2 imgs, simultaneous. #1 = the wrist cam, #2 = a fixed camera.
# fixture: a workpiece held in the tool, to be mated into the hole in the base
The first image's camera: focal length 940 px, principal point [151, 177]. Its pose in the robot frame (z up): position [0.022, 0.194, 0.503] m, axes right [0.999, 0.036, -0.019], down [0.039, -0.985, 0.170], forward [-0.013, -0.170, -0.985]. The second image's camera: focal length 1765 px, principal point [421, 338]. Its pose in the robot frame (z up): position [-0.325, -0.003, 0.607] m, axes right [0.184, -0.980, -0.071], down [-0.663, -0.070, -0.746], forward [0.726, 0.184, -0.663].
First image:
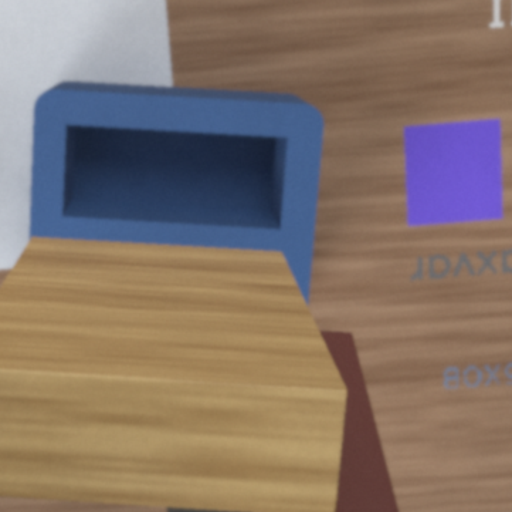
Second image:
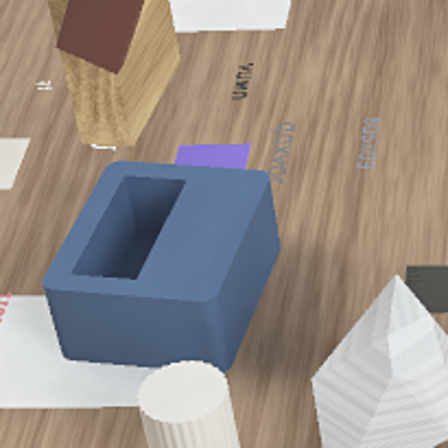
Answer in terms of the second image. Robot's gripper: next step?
Shift the workpiece 7.6 mm left and 6.7 mm to the far side. Then slide it straight in.
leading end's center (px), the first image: [154, 285]
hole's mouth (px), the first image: [174, 177]
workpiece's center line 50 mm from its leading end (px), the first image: [145, 425]
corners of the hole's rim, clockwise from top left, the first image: [66, 124], [287, 137], [280, 229], [62, 216]
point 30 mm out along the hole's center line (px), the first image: [174, 208]
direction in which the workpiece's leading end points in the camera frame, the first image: [0.02, -0.17, 0.99]
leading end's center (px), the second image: [133, 101]
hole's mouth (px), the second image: [130, 225]
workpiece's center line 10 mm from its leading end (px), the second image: [125, 67]
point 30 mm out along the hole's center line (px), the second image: [109, 133]
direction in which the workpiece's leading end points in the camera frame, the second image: [0.07, 0.75, 0.66]
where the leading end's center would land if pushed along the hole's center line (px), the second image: [161, 234]
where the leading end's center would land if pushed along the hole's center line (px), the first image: [157, 225]
